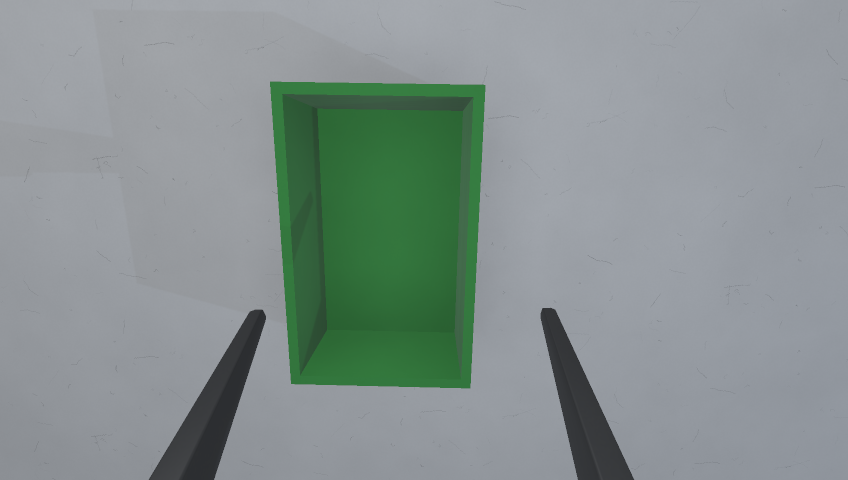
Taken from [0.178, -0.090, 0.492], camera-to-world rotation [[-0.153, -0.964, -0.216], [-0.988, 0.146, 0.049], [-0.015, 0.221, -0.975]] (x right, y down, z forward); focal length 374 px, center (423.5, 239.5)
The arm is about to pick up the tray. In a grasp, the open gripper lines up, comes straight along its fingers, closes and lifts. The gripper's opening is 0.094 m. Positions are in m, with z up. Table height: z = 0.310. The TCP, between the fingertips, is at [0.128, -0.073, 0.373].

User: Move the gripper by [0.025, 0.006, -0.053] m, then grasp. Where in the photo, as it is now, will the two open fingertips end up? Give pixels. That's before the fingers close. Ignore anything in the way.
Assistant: [287, 219] and [489, 216]

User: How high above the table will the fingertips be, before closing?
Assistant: 0.010 m

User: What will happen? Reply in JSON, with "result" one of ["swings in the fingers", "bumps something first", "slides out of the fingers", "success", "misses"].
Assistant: {"result": "success"}
